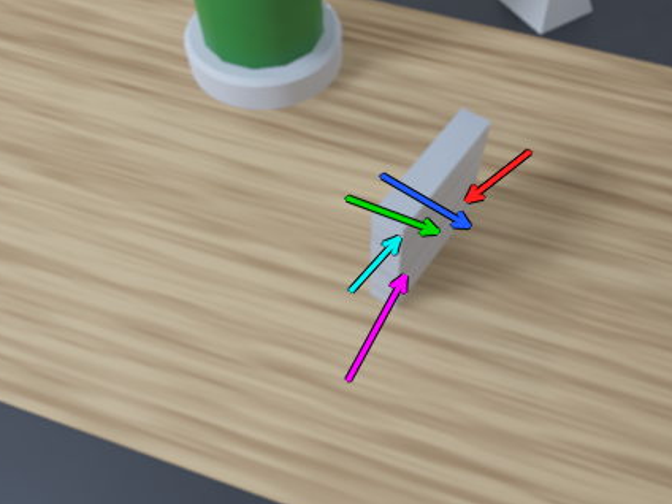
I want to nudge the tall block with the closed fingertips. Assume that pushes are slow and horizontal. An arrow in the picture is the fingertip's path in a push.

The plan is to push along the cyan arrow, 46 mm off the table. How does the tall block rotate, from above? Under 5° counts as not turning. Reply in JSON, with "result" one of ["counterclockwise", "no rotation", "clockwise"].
{"result": "no rotation"}
